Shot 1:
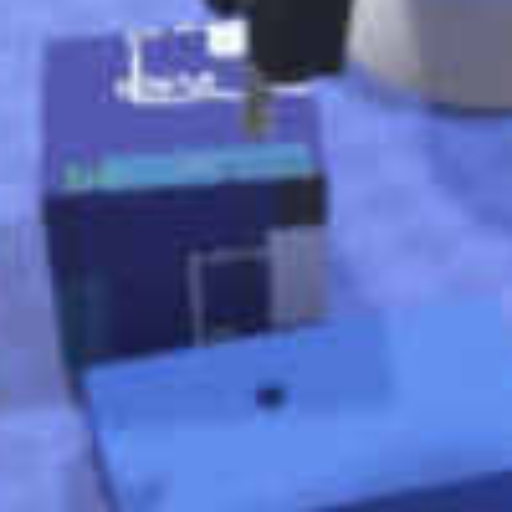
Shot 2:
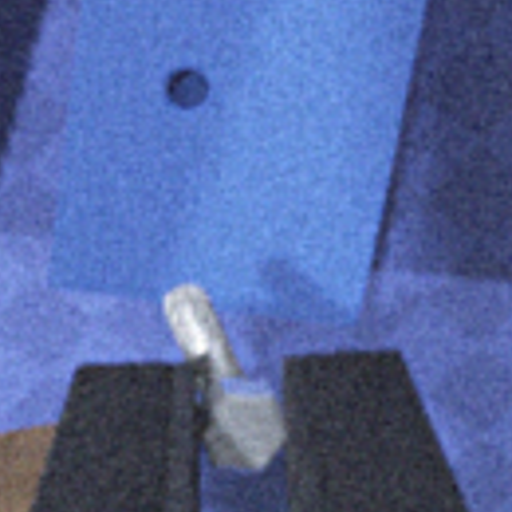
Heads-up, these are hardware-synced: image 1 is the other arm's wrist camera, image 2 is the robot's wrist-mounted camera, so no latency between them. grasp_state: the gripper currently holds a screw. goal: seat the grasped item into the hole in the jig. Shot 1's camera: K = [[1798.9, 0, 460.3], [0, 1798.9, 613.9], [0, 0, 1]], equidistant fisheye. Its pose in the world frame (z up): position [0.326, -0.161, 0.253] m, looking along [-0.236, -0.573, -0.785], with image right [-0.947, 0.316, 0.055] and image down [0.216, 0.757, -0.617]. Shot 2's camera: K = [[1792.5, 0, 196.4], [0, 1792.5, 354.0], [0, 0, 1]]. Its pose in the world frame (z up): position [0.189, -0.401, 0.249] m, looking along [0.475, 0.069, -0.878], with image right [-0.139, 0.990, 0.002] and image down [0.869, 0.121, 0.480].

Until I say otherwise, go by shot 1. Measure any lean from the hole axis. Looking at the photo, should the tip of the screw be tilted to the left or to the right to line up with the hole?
To the right.

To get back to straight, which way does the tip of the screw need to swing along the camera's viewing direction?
Toward the camera

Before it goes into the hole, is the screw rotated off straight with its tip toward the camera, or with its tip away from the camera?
It's rotated with its tip away from the camera.

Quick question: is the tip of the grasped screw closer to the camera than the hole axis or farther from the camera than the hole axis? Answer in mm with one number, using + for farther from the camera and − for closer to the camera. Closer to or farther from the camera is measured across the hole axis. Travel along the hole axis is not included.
-0.5
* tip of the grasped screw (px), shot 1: (255, 129)
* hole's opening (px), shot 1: (269, 394)
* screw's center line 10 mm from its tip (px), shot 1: (260, 84)
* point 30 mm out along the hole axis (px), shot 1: (266, 270)
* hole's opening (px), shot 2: (187, 91)
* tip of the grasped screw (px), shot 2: (187, 304)
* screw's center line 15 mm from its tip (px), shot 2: (215, 368)
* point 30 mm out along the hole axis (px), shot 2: (186, 178)
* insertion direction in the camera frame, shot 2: [0.00, -0.48, 0.88]
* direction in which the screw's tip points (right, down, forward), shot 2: [-0.19, -0.44, 0.88]
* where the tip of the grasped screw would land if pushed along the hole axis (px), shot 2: (188, 100)
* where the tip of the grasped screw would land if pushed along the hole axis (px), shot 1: (263, 396)

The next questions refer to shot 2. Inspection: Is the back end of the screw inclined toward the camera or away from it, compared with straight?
The back end is inclined 1.9° toward the camera.

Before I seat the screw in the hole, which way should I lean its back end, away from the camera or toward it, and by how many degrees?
Away from the camera, by 1.9 degrees.
